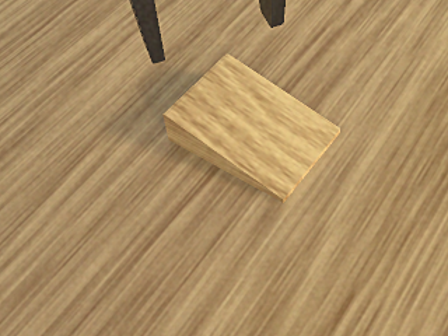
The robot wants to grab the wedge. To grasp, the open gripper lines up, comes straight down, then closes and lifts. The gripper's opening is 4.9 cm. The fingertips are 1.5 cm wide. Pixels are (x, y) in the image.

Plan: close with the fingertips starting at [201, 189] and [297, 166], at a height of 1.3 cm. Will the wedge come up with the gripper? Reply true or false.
false
